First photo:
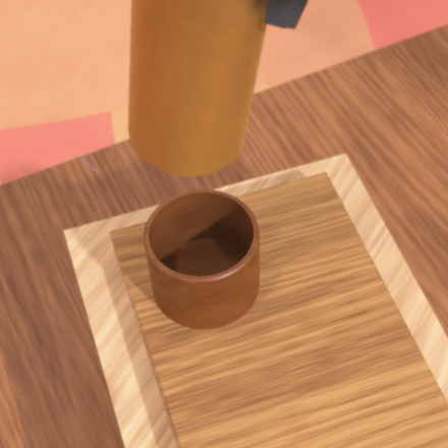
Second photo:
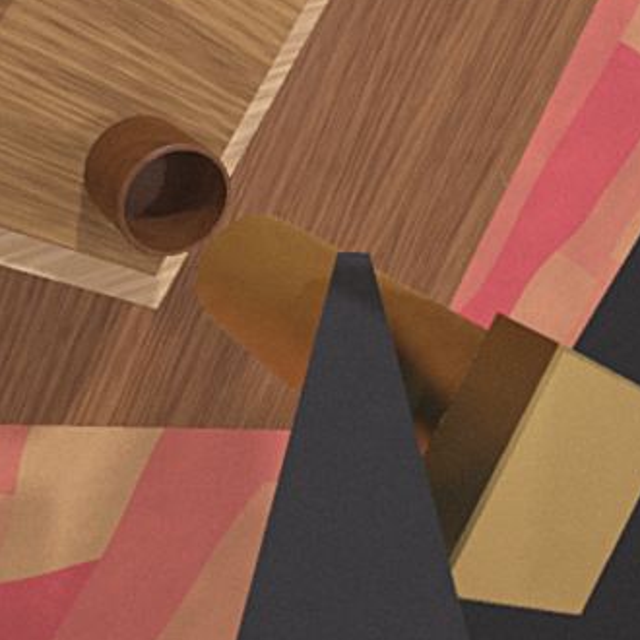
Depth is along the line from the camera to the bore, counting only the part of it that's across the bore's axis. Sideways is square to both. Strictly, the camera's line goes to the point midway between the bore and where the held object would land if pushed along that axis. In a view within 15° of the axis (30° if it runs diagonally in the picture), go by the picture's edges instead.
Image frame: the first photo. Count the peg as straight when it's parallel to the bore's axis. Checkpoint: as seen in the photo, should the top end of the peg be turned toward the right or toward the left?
left
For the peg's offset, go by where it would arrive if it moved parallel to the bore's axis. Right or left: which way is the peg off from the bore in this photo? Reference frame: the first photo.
It's off to the left.
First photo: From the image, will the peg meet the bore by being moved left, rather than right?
No
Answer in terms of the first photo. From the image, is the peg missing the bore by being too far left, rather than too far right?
Yes
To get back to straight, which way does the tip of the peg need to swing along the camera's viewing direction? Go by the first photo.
Toward the camera
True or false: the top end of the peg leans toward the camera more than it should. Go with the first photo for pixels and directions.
True
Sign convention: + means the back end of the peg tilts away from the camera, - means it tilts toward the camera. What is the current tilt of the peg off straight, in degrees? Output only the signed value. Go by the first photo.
-4
